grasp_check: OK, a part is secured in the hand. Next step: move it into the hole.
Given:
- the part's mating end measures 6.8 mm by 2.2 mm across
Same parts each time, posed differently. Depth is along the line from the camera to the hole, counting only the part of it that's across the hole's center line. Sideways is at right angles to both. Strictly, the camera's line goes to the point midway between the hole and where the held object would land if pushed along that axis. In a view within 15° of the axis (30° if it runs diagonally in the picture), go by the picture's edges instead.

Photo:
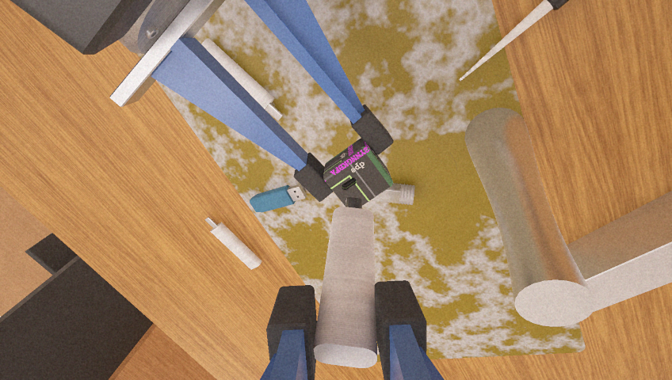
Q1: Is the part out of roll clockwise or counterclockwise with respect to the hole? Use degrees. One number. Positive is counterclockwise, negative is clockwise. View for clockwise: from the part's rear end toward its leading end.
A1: -42
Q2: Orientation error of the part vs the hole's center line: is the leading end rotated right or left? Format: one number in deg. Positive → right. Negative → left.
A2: +5
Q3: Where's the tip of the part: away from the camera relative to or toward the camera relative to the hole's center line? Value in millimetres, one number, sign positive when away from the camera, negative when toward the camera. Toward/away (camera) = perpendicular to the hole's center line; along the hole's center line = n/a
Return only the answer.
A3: +2.4
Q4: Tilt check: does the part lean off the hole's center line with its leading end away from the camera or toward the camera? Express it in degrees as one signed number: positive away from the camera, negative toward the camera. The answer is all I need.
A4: -9
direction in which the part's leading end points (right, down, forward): [0.08, -0.54, 0.84]
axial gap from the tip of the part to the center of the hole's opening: 12.0 mm

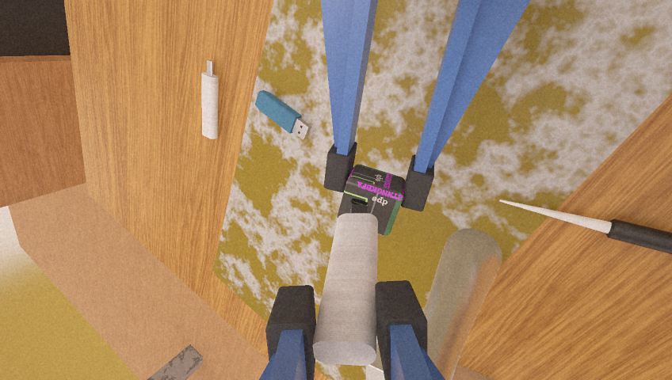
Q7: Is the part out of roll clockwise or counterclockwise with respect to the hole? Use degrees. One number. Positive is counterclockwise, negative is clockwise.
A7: +17
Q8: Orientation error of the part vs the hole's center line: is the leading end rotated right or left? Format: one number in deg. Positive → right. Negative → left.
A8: -7
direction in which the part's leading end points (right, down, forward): [0.12, -0.48, 0.87]
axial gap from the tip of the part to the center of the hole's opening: 2.8 mm

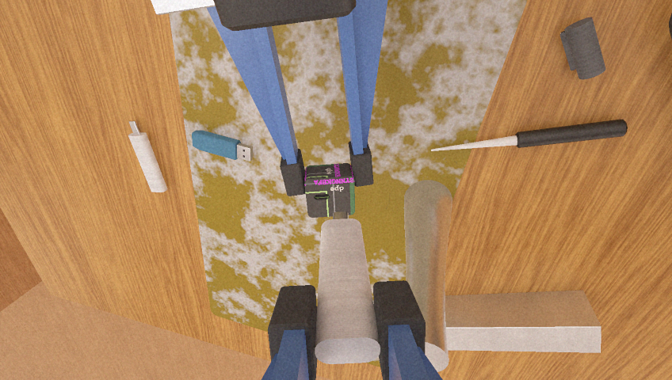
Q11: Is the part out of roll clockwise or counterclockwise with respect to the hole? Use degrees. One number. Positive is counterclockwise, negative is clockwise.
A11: 0
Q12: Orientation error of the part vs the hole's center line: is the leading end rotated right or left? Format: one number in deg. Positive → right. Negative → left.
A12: +2
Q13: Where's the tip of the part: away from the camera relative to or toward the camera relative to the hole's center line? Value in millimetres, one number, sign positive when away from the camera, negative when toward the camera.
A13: -5.6
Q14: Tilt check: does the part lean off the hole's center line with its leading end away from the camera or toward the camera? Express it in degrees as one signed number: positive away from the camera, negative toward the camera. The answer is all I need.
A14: +5
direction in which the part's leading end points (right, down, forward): [-0.01, -0.42, 0.91]
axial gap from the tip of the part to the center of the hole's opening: 24.6 mm

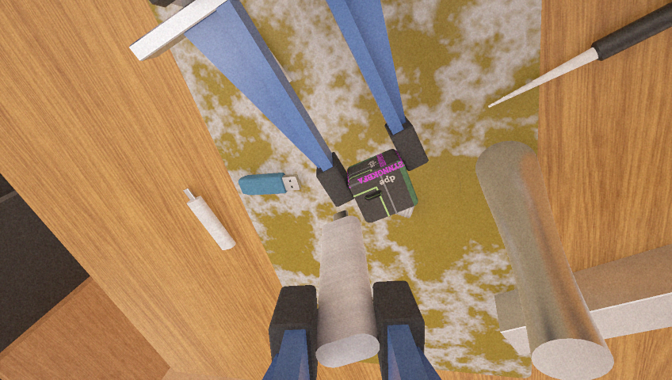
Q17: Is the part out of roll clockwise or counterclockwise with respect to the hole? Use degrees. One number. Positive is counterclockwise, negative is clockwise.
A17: -2
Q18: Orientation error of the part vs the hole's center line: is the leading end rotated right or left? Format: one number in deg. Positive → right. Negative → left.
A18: 0
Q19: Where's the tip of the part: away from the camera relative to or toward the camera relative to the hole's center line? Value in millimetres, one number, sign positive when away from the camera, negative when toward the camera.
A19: +5.5
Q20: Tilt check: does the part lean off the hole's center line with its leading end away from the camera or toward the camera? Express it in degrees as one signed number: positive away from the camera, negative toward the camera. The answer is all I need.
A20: 0
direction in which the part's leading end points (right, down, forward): [-0.01, -0.42, 0.91]
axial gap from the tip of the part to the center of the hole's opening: 1.7 mm

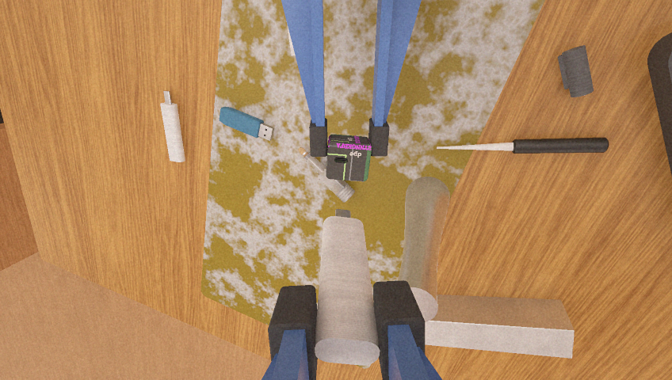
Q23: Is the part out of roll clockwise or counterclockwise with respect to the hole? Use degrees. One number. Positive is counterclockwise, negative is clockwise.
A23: -3
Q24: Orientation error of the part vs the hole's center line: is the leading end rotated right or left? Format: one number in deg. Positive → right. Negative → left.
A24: +1
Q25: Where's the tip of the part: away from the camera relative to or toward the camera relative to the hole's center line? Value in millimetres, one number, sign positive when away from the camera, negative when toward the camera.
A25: +3.9
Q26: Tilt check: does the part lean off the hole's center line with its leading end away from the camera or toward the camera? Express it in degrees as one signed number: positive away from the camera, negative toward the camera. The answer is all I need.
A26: -1
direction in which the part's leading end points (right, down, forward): [0.00, -0.44, 0.90]
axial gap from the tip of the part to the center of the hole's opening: 53.9 mm

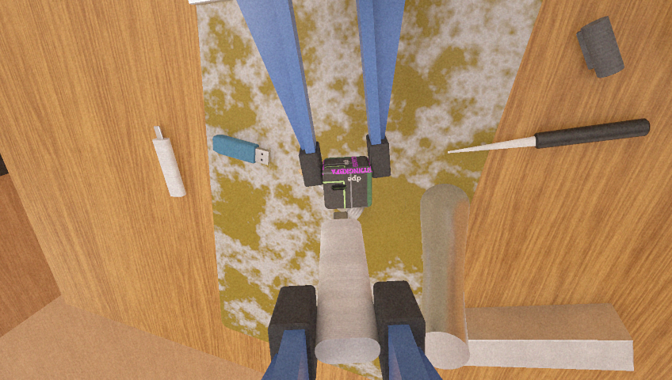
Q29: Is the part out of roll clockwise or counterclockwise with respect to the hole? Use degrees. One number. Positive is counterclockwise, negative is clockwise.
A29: 0
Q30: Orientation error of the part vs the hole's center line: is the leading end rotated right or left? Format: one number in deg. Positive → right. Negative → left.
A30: 0
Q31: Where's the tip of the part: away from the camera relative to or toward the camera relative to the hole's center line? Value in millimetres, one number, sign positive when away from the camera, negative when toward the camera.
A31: 0.0
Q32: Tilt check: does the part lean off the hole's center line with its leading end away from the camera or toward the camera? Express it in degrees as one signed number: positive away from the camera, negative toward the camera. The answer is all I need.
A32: 0
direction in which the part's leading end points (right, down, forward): [-0.01, -0.42, 0.91]
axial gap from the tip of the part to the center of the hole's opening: 27.5 mm

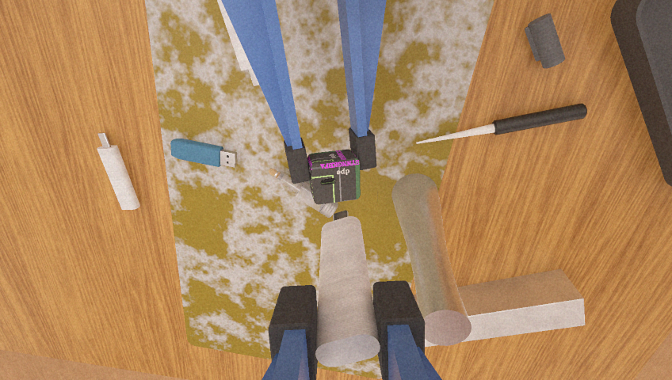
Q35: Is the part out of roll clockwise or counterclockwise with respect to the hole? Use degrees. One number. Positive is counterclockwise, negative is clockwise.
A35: +16
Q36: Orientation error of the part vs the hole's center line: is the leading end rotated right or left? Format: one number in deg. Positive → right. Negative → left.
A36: +10
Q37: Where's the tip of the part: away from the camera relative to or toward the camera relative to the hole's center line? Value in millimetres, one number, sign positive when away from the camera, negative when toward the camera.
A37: +3.0
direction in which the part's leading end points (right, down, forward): [-0.01, -0.42, 0.91]
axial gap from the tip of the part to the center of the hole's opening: 28.5 mm

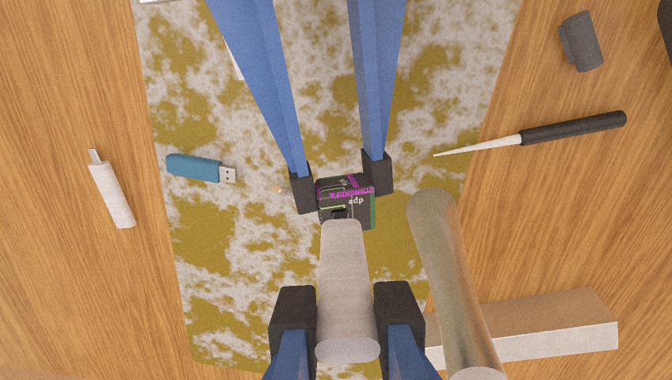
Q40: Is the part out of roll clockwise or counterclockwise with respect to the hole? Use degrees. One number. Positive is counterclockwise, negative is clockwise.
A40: -1
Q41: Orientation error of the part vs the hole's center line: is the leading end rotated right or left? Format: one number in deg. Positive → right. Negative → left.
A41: +9
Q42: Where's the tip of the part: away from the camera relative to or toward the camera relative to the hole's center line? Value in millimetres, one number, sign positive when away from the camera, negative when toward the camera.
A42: -1.2
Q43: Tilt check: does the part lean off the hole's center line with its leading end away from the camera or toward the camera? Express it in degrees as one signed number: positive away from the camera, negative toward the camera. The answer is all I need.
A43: +4
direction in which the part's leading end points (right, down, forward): [-0.01, -0.42, 0.91]
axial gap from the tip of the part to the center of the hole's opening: 3.5 mm
